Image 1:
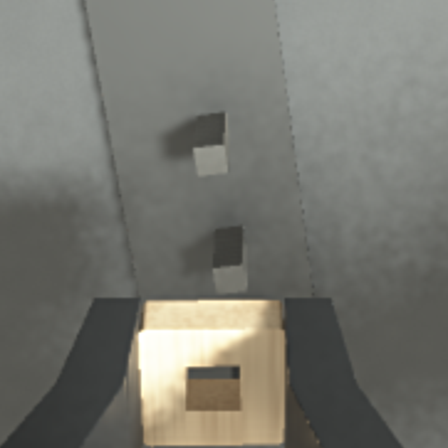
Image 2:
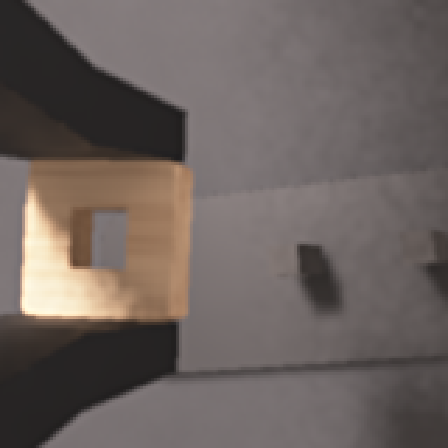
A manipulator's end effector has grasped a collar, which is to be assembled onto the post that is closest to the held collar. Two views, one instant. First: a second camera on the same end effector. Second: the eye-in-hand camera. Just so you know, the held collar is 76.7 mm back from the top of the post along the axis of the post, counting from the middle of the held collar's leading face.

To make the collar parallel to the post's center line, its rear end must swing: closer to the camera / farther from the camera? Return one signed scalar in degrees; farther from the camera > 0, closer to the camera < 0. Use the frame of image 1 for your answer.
-4.4
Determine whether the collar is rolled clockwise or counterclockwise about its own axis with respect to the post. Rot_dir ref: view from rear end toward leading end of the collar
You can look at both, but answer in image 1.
Clockwise
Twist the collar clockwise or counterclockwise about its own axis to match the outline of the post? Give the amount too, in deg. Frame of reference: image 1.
Counterclockwise, 7.5°
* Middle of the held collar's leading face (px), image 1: x=213, y=357
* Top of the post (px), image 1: x=210, y=160
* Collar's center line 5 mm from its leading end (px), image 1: x=213, y=377
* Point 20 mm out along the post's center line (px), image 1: x=208, y=200
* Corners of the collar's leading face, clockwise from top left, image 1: x=142, y=300, x=283, y=298, x=281, y=411, x=146, y=413
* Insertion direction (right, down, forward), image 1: [-0.01, -0.31, 0.95]
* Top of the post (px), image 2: x=282, y=260
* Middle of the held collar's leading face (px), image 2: x=119, y=240
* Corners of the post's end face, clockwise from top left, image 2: x=266, y=246, x=296, y=243, x=299, y=274, x=269, y=277
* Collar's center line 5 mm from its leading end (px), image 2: x=105, y=239
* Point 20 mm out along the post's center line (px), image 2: x=251, y=260
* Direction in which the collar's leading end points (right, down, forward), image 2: [0.23, 0.03, 0.97]
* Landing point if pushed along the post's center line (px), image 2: x=283, y=248
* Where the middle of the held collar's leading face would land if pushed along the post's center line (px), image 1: x=223, y=160
